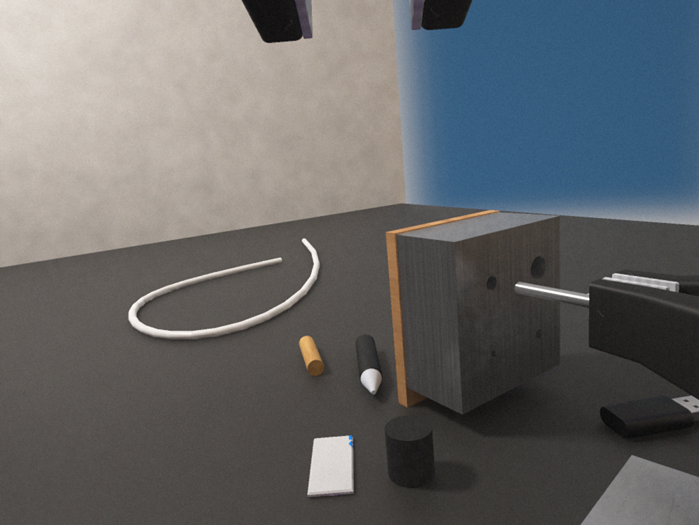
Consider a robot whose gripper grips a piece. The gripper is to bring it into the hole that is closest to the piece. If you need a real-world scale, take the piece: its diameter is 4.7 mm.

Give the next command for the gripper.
It's lined up and straight, so slide it straight in.
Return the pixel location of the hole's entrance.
(491, 283)
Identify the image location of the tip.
(517, 287)
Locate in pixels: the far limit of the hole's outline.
(496, 284)
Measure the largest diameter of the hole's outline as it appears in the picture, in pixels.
15 px
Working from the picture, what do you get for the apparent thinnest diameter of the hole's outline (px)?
10 px
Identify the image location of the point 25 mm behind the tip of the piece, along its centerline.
(575, 298)
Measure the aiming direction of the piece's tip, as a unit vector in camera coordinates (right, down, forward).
[-0.57, -0.13, 0.81]
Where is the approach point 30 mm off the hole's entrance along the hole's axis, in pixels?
(555, 296)
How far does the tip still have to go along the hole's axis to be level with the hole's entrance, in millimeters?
12.7 mm
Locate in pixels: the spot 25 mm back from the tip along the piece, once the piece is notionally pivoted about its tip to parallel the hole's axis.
(575, 298)
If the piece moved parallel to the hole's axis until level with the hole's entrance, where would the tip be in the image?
(492, 282)
